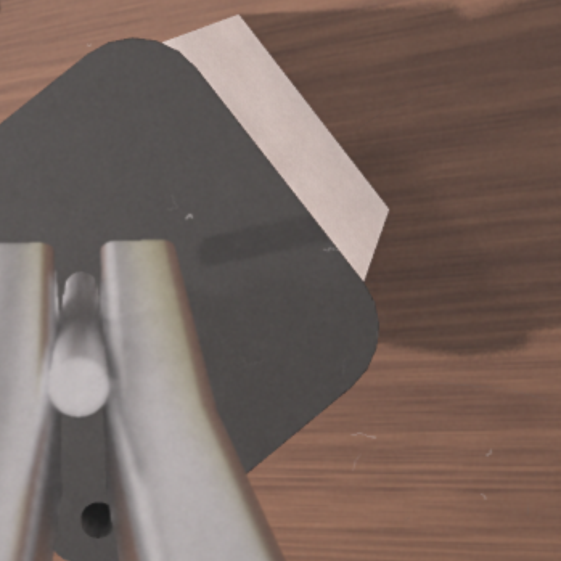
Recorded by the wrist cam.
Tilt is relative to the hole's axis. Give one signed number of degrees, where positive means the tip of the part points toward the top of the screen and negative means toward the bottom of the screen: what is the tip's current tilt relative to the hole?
5

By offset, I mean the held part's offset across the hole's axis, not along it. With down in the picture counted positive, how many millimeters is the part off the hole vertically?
-34.1 mm

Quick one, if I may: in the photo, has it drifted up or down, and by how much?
Up, 34.1 mm

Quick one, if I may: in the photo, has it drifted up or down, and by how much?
Up, 34.1 mm

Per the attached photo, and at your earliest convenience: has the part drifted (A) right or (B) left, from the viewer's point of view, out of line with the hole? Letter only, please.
B
